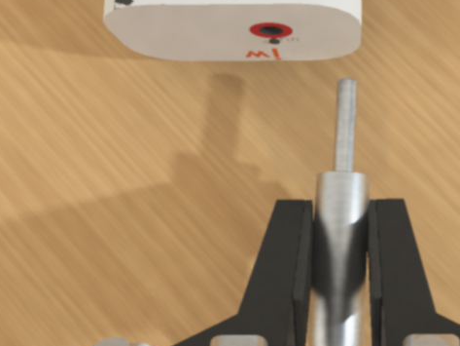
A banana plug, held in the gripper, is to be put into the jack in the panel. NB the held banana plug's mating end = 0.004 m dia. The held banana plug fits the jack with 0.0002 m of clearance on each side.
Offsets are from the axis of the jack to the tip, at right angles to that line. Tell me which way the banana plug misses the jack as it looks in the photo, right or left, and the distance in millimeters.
Right, 13.8 millimeters

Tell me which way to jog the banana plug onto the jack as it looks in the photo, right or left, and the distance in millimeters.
Left, 13.8 millimeters

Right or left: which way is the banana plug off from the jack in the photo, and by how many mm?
Right, 13.8 mm

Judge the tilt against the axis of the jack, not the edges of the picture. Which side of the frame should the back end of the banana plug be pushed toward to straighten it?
Right

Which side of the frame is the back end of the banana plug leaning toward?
Left

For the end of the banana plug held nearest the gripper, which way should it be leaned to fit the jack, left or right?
right

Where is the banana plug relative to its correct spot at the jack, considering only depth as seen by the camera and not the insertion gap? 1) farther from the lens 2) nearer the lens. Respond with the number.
1

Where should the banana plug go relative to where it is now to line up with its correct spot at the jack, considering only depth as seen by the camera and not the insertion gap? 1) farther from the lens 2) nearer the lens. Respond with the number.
2
